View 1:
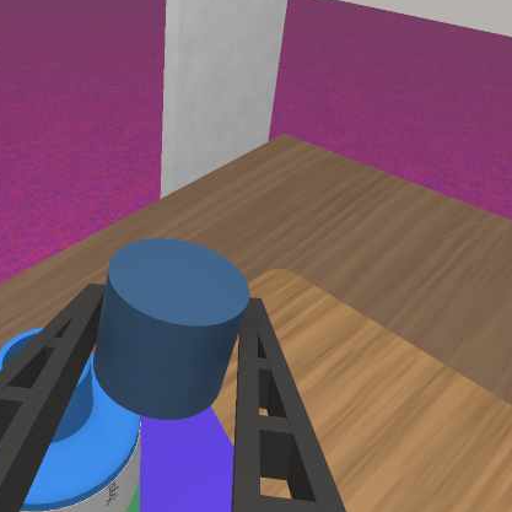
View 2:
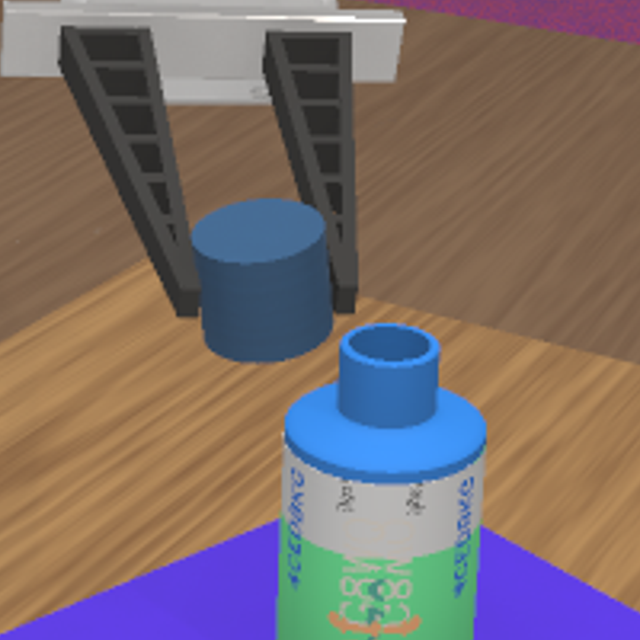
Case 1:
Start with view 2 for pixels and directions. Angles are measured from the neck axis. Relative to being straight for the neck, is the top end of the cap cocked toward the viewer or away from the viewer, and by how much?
Toward the viewer, 7°
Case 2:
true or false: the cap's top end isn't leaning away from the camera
true
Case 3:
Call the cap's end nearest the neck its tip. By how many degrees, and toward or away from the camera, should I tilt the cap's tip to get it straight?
7 degrees, toward the camera.
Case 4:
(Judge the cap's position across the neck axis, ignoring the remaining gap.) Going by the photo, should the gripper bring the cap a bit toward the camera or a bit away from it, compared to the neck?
A bit away from the camera, 4.5 mm.
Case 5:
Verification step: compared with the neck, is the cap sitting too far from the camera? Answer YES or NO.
NO
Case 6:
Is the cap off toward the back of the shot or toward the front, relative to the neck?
Toward the front
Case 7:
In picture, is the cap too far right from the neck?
No
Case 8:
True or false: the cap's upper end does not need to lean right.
false
